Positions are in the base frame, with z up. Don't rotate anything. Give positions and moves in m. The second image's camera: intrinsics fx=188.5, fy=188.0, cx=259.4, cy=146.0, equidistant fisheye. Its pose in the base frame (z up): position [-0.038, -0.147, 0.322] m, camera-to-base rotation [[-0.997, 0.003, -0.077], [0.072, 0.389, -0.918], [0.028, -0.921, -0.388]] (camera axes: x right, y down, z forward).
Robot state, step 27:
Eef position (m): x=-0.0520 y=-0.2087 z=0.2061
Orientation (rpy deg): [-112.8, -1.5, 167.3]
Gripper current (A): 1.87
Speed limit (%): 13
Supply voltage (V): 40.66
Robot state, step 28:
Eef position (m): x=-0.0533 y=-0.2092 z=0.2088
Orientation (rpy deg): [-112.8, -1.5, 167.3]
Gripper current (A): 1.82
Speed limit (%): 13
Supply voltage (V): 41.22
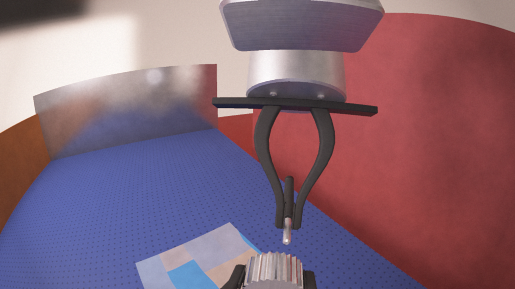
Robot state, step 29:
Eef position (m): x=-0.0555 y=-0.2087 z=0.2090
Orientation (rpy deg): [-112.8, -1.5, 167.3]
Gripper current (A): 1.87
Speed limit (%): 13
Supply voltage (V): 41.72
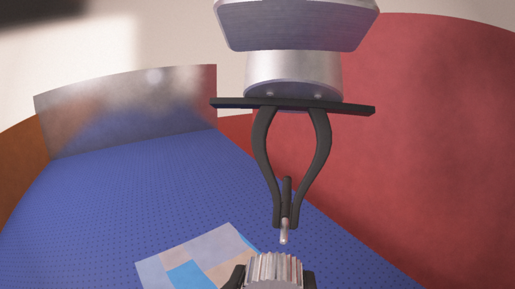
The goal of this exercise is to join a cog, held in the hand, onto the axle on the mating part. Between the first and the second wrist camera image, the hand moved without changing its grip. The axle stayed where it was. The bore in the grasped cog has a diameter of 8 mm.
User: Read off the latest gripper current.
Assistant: 1.87 A
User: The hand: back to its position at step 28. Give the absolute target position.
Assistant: x=-0.0533 y=-0.2092 z=0.2088
